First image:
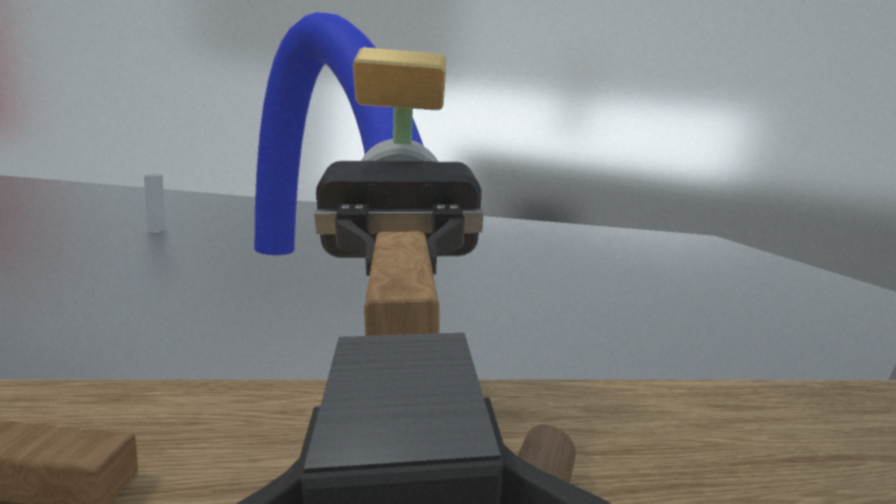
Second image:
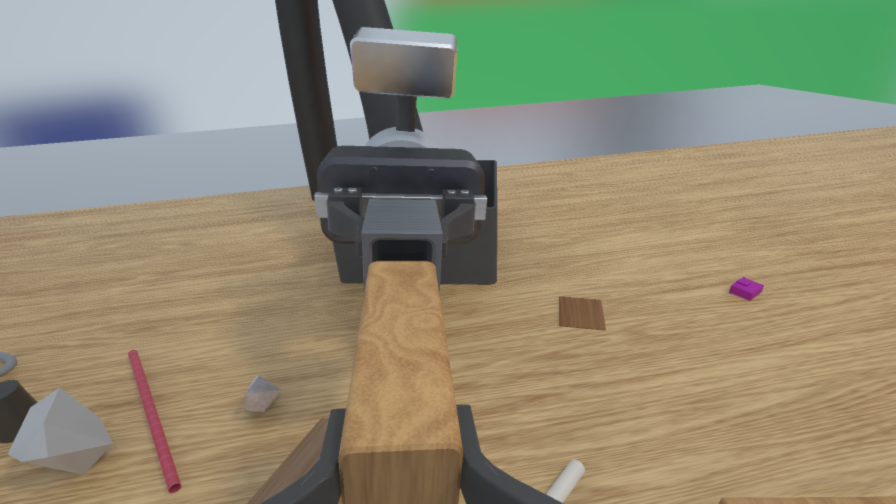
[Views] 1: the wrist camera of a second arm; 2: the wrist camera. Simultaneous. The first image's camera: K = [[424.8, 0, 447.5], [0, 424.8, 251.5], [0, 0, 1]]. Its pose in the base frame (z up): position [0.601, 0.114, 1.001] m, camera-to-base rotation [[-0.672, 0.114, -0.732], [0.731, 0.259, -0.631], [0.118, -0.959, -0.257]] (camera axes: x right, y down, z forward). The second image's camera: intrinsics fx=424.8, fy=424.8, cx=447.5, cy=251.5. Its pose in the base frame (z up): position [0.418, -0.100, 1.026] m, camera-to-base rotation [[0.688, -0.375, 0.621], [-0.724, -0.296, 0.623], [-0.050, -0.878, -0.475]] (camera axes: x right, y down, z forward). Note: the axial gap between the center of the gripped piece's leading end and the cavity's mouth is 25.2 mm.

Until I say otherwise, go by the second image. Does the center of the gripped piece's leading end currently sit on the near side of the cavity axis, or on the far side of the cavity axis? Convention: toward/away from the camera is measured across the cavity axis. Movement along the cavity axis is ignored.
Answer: Near side

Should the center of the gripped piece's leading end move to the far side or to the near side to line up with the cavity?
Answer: Far side

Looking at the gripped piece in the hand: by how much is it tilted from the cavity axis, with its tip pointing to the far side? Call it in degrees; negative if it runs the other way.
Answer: 0

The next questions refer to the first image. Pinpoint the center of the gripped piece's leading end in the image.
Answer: (402, 333)

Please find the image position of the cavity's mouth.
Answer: (403, 386)

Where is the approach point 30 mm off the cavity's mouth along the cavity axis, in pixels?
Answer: (402, 336)

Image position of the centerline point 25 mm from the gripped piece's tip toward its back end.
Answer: (402, 303)

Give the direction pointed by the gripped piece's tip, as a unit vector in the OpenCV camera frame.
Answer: [0.11, 0.32, -0.94]

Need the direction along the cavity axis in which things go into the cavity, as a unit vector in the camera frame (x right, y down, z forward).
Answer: [0.11, 0.32, -0.94]

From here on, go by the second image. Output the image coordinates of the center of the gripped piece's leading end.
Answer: (402, 289)

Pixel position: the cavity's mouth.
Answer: (402, 268)

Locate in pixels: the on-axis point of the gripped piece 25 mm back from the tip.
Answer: (402, 326)

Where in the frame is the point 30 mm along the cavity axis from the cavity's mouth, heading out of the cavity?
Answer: (402, 303)

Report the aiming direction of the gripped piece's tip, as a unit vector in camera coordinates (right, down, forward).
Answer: [-0.10, -0.43, 0.90]

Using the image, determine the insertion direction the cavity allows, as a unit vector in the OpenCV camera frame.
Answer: [-0.09, -0.43, 0.90]

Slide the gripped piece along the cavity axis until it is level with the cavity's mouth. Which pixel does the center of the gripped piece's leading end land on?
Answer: (402, 261)

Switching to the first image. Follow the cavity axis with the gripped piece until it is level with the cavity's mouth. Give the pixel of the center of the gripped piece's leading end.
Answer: (403, 376)
